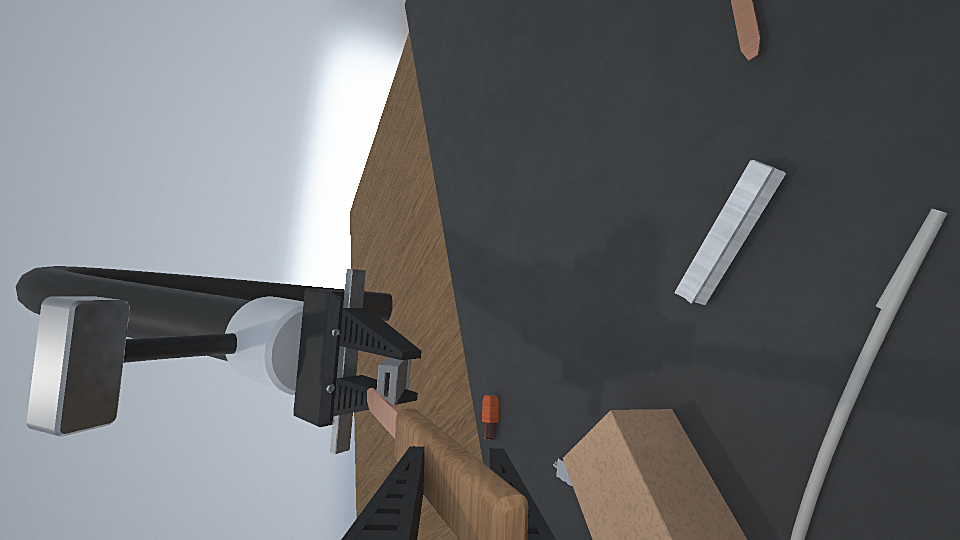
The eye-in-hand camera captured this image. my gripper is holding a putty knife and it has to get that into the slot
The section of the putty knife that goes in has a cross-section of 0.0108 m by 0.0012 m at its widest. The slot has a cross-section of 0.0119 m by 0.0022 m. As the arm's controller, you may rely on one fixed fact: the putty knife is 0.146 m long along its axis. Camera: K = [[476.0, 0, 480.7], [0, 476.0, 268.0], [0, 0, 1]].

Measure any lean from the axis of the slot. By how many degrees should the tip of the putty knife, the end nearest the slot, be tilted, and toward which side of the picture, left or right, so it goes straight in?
25° to the right
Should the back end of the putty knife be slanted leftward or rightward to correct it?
It should be slanted leftward.
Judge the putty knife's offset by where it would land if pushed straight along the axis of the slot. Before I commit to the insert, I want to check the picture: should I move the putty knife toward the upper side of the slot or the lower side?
Move it toward the upper side in the picture.
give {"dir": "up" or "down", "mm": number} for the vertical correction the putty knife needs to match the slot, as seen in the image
{"dir": "up", "mm": 4.4}
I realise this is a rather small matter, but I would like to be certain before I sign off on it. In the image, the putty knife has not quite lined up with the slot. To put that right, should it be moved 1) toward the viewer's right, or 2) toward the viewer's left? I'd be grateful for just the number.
1
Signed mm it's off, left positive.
8.9 mm
